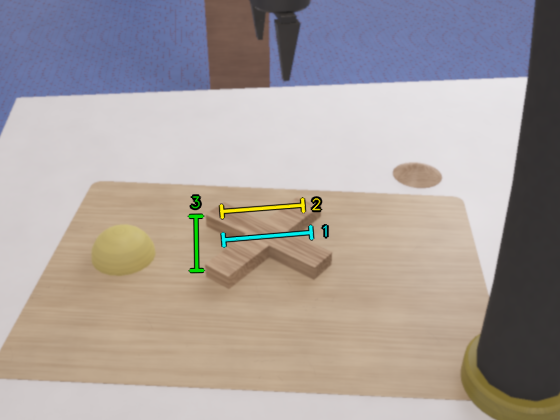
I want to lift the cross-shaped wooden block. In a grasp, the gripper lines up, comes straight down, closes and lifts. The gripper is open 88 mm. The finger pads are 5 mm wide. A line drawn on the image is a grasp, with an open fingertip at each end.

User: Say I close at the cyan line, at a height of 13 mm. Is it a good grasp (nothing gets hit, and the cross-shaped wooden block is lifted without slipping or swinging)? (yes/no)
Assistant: yes
